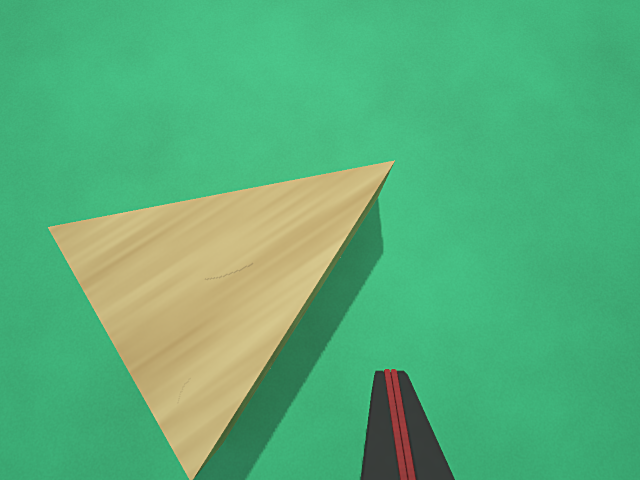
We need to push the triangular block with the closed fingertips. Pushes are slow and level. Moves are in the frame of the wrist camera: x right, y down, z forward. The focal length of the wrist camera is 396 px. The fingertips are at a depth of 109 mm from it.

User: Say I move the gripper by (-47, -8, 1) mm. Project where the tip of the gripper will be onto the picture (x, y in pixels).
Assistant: (219, 346)

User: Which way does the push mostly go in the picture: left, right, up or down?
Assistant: left

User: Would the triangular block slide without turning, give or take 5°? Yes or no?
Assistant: No

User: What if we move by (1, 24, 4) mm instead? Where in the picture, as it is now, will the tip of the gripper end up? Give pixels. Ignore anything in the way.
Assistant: (388, 454)

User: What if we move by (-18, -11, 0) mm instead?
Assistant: (323, 336)
